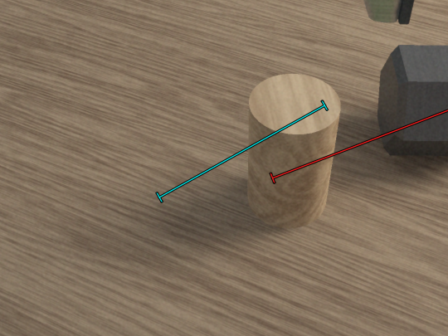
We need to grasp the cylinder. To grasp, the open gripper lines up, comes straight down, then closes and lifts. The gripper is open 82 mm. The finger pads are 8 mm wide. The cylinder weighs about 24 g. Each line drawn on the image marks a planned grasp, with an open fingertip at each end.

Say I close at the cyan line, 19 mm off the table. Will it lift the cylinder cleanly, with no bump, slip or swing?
No
